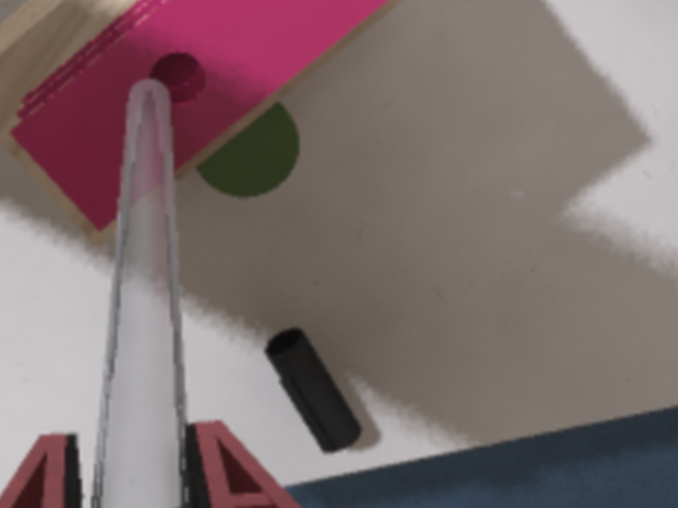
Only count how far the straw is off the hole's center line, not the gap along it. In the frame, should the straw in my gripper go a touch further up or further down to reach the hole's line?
up

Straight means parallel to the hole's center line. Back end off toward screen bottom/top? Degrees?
Toward screen bottom, 2°

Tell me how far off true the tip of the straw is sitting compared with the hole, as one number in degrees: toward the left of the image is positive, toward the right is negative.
-2°

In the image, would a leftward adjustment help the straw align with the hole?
No

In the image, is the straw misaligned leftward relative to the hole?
Yes
